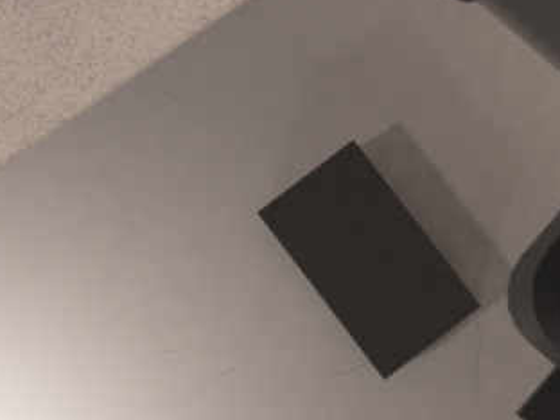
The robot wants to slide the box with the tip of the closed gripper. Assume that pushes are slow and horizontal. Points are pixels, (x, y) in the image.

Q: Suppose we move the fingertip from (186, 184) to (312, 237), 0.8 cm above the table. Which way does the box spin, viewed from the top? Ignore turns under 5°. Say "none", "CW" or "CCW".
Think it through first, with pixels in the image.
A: In the image, it goes mostly right.
The center of mass is at (368, 260).
The push's line passes through the center of mass.
Pushing right, through the center of mass, slides it with almost no turn.
Answer: none
